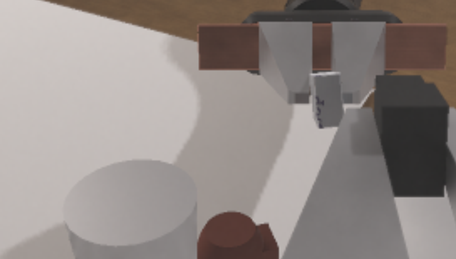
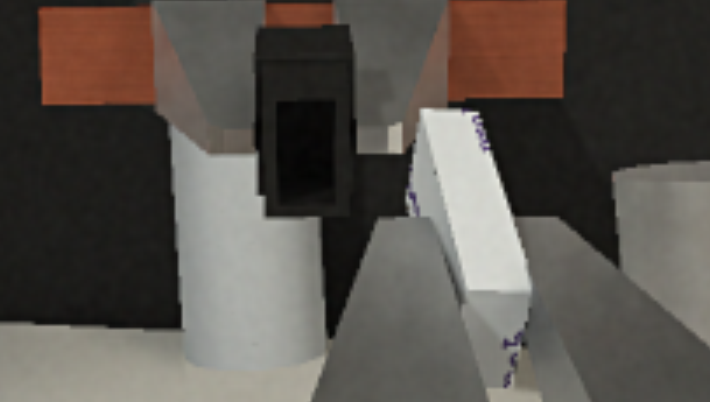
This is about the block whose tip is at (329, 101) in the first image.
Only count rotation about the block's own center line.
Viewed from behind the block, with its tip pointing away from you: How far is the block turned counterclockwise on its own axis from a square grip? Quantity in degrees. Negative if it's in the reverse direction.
-6

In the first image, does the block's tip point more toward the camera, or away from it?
toward

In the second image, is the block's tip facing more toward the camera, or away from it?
away
